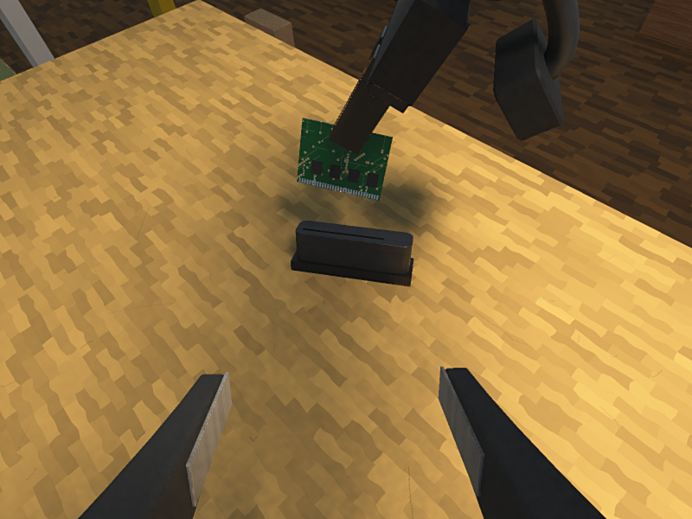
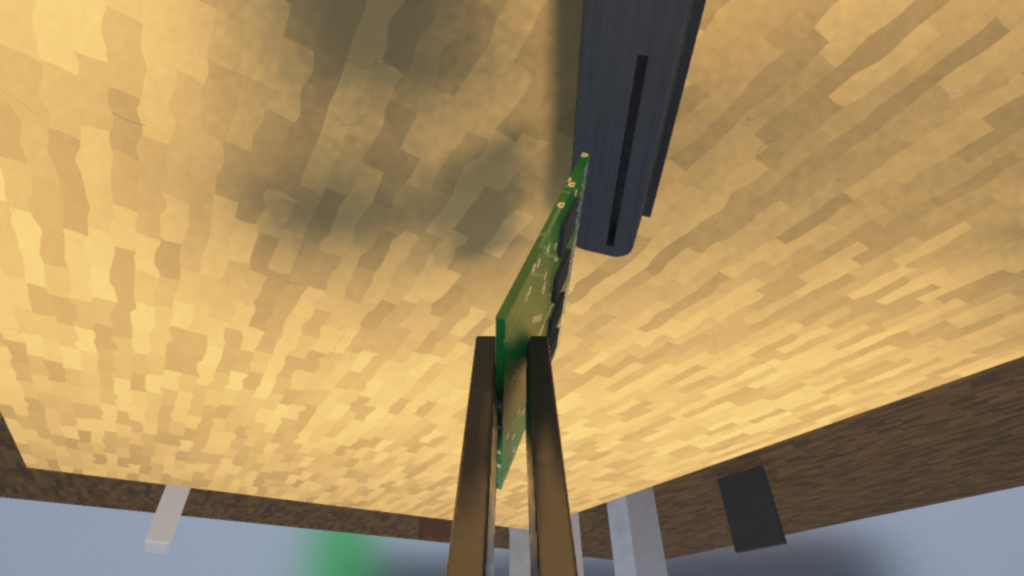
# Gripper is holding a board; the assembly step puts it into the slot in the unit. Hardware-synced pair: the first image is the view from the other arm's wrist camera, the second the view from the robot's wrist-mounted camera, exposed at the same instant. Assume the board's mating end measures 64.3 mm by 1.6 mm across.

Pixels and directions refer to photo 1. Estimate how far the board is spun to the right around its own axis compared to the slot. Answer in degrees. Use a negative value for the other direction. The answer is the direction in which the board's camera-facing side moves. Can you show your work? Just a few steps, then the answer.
Across its leading end, its midline runs from (298, 181) to (378, 200)
Matched to the slot, that would run from (298, 182) to (378, 199)
So it's rolled about 1° to the left
Answer: -1

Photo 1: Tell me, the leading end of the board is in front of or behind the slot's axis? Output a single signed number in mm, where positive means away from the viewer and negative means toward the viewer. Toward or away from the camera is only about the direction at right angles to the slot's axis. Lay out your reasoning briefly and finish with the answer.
Photo 1: leading end at (337, 190), slot at (342, 233)
Photo 2: leading end at (569, 263), slot at (623, 168)
Let g be the gap along the axis, d the offset away from photo 1's camera, and s the offset to the right in photo 1
s ≈ -4.2 mm
In photo 1 it looks 32.2 mm out along the axis: 0.86 g + 0.51 d = 32.2
In photo 2 it looks -5.0 mm across the axis (right is positive): -0.95 d - 0.32 s = -5.0
Solving: g = 33.5 mm, d = 6.7 mm
Answer: 6.7

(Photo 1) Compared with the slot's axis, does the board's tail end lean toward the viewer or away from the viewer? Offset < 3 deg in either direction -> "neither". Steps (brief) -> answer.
If it were straight, the board would be seen about 65° from end-on
It's seen about 65° from end-on
Its tail end leans 65 - 65 = 0°
Answer: neither

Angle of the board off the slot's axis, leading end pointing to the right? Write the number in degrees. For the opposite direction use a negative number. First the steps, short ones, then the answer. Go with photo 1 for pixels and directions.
Leading end at (337, 190)
30 mm back along its center line: (343, 152)
If it were straight, that would be at (338, 152)
The difference has a component of 5.0 px to the right
At about 1.41 px/mm, that's 5.0 / 1.41 = 3.5 mm
Its tail end leans asin(3.5 / 30) = 7° that way, so its leading end points to the left
Answer: -7
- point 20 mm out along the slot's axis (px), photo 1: (343, 211)
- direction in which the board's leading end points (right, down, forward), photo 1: [-0.14, 0.82, 0.56]
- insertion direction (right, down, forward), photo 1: [-0.02, 0.83, 0.56]
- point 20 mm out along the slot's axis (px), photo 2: (606, 217)
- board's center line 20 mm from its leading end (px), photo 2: (544, 320)
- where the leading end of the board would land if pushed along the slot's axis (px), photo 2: (601, 179)
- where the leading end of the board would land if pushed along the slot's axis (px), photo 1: (337, 229)

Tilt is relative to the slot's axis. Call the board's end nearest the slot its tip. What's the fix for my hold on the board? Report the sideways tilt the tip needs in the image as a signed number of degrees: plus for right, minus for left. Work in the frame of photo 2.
-2°

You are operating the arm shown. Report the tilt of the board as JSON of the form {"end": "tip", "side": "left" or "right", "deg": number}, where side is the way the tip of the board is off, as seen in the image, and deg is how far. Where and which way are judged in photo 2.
{"end": "tip", "side": "right", "deg": 2}
